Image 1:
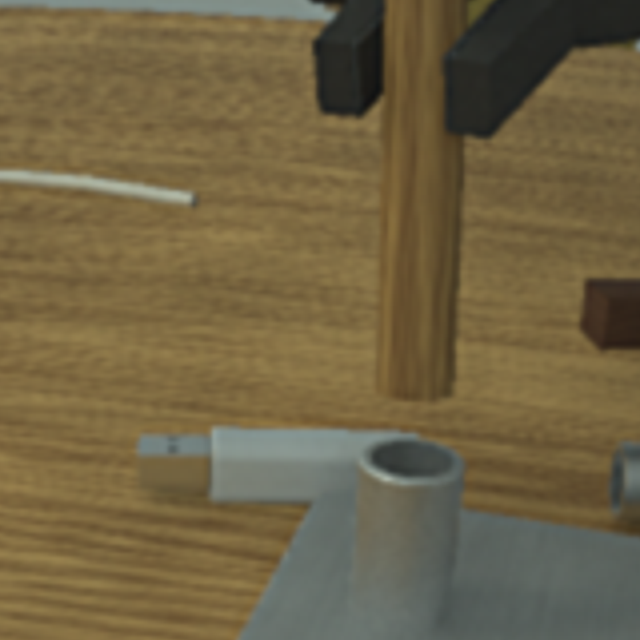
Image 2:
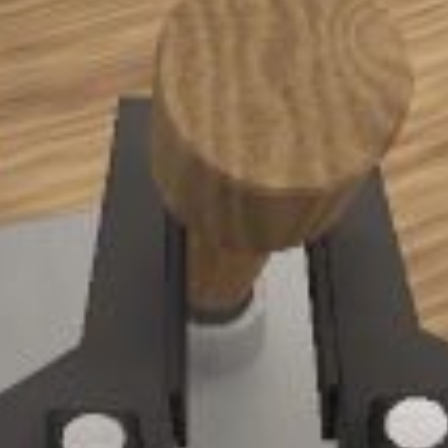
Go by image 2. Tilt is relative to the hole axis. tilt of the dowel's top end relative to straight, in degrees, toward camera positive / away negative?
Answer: +9°

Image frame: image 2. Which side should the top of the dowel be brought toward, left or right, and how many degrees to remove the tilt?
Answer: Left, 5°

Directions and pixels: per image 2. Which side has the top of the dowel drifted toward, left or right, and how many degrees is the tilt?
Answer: Right, 5°

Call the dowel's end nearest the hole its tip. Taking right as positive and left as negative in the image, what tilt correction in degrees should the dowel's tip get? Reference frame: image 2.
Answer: 5°
